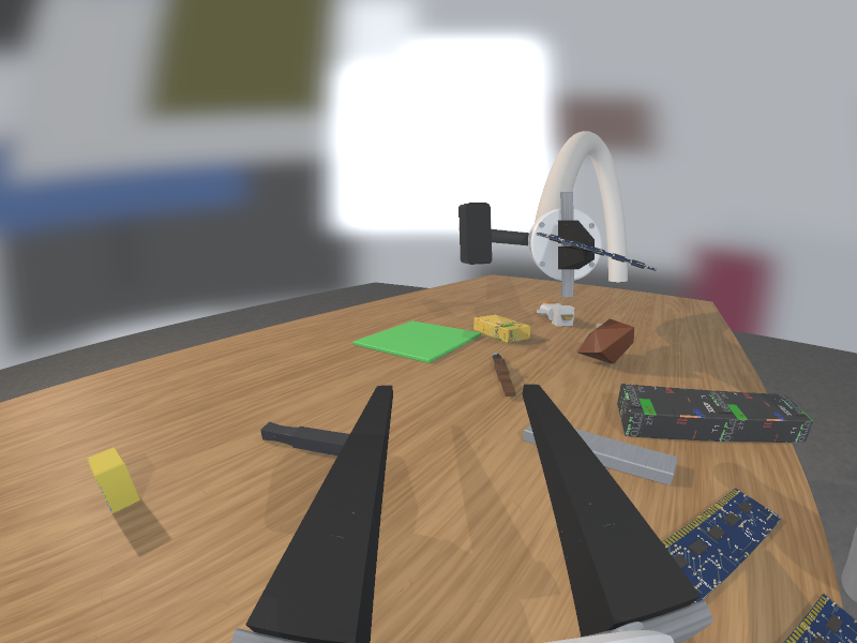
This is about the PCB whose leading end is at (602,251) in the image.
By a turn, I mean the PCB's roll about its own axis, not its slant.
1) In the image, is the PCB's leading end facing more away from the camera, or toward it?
toward
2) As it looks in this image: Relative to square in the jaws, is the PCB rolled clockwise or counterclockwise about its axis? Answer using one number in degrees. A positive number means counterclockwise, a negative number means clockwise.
-15
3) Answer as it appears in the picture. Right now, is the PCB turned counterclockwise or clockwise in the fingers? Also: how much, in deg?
clockwise, 15°
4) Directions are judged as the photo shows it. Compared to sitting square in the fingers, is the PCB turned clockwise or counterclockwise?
clockwise
